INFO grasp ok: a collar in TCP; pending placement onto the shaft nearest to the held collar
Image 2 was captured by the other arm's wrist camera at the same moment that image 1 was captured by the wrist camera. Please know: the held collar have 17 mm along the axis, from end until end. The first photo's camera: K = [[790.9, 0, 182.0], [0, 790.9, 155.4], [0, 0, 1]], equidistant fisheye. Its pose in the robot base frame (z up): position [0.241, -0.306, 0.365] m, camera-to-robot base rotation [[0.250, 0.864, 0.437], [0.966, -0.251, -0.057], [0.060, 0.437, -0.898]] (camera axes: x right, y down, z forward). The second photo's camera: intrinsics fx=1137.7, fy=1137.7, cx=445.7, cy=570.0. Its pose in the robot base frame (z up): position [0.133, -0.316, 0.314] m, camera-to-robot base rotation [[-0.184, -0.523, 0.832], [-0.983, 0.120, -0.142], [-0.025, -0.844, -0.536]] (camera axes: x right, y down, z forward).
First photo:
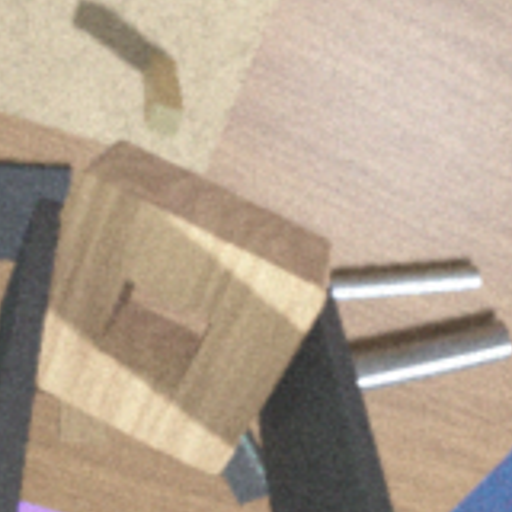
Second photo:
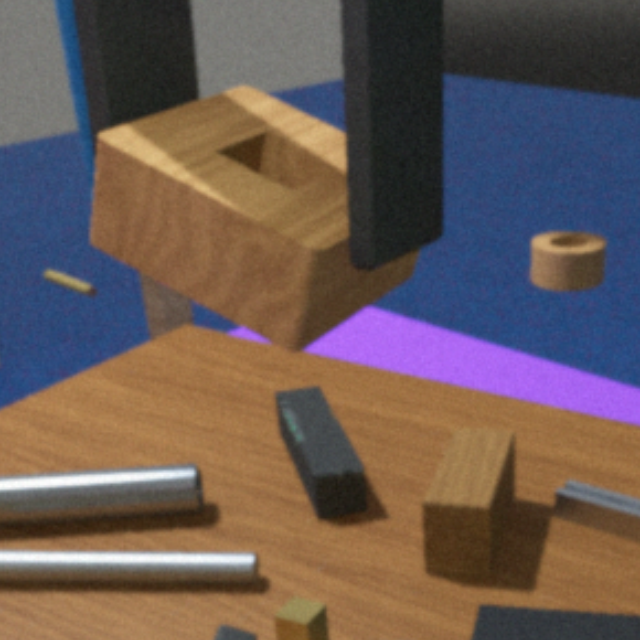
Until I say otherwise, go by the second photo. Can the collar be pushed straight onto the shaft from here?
Not yet. Swing the collar's back end 15 degrees left and 12 degrees away from the camera, pivoting on its leading end. Then guide it straight on.
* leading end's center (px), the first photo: (181, 285)
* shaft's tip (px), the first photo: (164, 120)
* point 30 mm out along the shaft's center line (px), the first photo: (170, 179)
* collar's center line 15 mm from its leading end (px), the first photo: (155, 330)
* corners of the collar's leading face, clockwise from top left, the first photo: (117, 134), (338, 243), (237, 416), (45, 319)
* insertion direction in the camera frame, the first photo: [-0.06, -0.44, 0.90]
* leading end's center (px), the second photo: (260, 260)
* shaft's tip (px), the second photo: (300, 609)
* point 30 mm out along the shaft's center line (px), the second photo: (284, 469)
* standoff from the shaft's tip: 67.4 mm
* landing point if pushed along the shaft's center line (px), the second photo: (300, 609)
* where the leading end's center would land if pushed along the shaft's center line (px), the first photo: (164, 120)
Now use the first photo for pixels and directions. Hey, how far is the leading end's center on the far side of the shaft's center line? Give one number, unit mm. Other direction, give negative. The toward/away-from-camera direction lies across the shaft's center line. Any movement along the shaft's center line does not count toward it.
0.0
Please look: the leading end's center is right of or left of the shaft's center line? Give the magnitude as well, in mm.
0.0 mm
